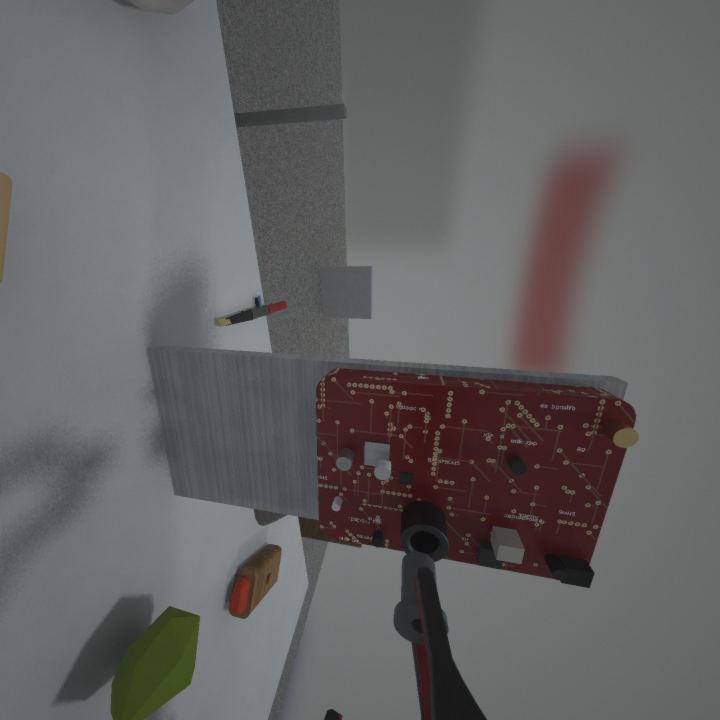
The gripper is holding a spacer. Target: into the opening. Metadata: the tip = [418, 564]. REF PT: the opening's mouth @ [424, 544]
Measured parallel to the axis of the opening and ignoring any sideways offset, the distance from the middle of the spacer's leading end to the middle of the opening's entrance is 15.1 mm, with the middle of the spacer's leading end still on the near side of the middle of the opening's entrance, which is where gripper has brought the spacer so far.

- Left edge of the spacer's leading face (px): [401, 563]
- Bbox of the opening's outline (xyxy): [409, 533, 439, 556]
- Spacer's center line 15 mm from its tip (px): [420, 618]
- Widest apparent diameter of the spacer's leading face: 34 px
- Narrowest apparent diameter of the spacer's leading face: 25 px
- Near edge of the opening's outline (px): [423, 533]
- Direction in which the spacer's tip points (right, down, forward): [0.17, -0.26, 0.95]
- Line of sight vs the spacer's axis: 51°
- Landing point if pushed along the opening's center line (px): [417, 525]
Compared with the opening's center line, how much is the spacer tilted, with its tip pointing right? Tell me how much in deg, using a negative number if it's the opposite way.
-1
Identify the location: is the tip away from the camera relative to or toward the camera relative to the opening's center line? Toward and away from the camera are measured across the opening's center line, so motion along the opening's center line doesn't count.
Toward
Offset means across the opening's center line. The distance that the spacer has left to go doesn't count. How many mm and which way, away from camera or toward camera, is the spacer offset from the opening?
8.7 mm toward the camera.
